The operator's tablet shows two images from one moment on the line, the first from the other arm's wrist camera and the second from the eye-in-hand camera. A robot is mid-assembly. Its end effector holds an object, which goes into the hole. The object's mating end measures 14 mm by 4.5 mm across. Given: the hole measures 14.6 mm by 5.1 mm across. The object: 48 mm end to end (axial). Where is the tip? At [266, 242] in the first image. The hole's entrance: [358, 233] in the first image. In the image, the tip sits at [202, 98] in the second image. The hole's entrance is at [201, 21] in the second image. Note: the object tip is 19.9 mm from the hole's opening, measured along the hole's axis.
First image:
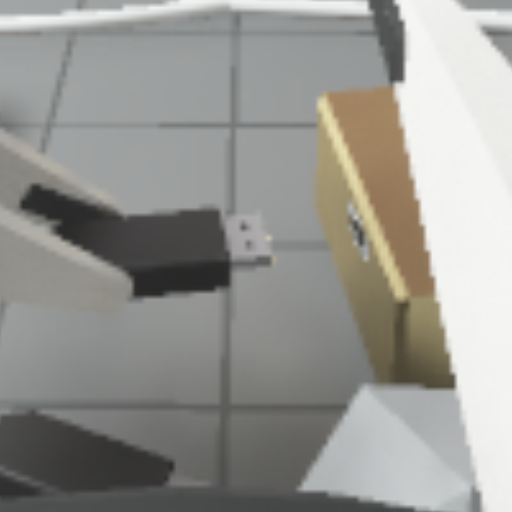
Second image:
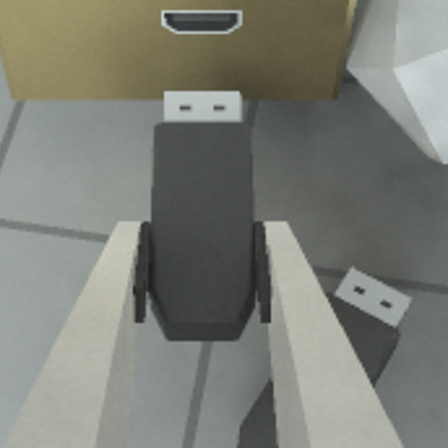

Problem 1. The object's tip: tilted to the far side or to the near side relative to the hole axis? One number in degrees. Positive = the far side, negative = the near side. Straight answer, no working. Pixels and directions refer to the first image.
0
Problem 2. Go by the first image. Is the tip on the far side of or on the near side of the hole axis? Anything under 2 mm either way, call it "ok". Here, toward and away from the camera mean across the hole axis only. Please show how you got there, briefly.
The first image: tip at [266, 242], hole at [358, 233]
The second image: tip at [202, 98], hole at [201, 21]
Let g be the gap along the axis, d the offset away from the first image's camera, and s the offset downward in the first image
s ≈ -0.1 mm
In the first image it looks 19.4 mm out along the axis: 0.98 g + 0.21 d = 19.4
In the second image it looks 0.1 mm across the axis (right is positive): -0.77 d + 0.64 s = 0.1
Solving: g = 19.8 mm, d = -0.2 mm
Answer: ok
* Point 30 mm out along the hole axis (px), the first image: [219, 248]
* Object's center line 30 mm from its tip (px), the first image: [125, 257]
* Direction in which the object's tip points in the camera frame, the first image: [0.99, -0.08, 0.12]
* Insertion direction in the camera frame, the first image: [0.99, -0.08, 0.12]
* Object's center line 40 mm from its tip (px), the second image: [202, 285]
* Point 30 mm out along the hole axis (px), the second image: [202, 141]
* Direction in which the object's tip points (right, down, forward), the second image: [-0.01, -0.84, 0.54]
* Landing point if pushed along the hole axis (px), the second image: [202, 21]
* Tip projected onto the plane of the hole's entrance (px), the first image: [358, 232]
